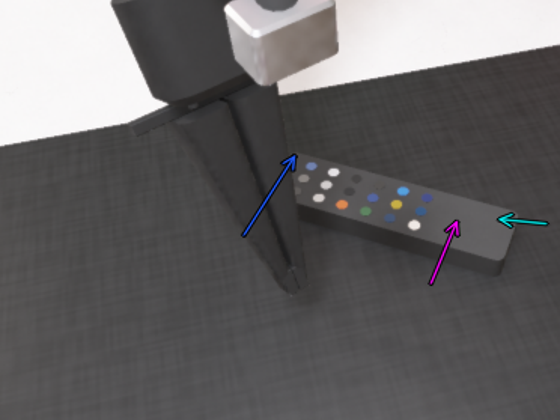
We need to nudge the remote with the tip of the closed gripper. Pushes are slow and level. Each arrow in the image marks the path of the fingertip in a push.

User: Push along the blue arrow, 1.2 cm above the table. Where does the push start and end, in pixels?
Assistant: From [243, 235] to [294, 156]

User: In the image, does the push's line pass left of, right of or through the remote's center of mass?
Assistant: Left of it

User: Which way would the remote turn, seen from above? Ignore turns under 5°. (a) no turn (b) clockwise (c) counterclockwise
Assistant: b
